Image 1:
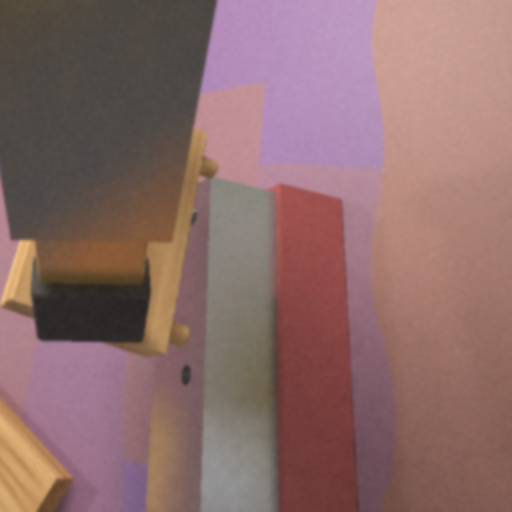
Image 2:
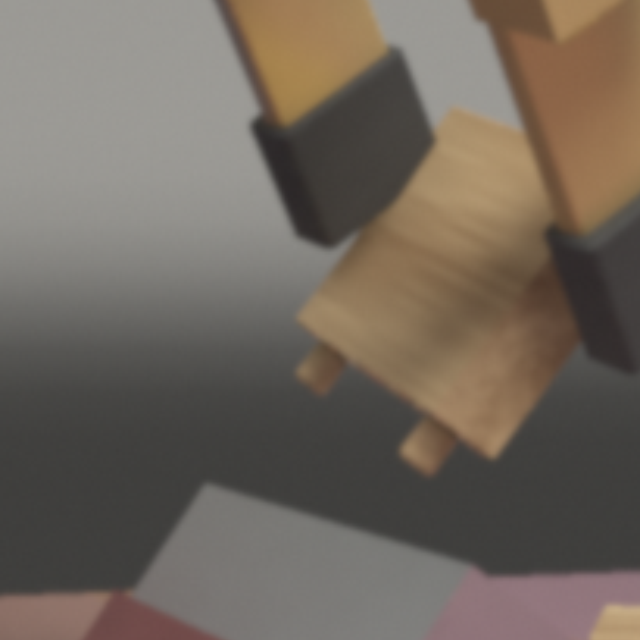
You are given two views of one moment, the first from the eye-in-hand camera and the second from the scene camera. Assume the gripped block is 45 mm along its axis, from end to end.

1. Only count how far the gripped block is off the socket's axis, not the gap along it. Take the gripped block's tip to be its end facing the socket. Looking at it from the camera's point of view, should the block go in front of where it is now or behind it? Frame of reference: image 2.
behind
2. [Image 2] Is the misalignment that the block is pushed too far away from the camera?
No
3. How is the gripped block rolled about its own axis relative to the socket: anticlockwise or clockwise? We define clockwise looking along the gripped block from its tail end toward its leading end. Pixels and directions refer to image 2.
Anticlockwise
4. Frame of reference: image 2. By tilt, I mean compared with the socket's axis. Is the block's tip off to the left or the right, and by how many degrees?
The left, 3.5°
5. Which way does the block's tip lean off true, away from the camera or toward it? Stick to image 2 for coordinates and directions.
Away
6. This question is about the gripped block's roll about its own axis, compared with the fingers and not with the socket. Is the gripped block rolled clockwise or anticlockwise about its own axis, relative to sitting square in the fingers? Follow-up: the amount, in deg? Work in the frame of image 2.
17.2 degrees clockwise
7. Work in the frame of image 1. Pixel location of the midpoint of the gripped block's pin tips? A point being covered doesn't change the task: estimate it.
(200, 248)
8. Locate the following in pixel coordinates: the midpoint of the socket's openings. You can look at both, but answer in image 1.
(189, 292)
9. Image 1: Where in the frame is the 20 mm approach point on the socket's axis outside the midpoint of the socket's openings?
(127, 280)
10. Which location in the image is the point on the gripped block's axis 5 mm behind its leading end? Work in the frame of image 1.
(184, 242)
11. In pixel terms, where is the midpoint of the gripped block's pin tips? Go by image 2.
(357, 424)
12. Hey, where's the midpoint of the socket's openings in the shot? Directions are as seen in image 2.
(425, 573)
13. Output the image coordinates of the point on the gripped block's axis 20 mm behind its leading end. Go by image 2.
(445, 306)
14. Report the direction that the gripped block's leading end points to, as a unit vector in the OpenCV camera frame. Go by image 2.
[-0.59, 0.80, 0.11]
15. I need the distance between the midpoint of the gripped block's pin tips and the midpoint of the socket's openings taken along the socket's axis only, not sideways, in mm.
10
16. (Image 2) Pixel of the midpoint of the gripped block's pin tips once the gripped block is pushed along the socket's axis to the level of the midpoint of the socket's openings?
(316, 486)
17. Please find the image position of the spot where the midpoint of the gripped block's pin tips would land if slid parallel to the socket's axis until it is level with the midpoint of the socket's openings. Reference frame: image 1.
(235, 256)
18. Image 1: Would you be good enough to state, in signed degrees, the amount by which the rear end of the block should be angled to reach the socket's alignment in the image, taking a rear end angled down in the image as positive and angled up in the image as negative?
+9.0°
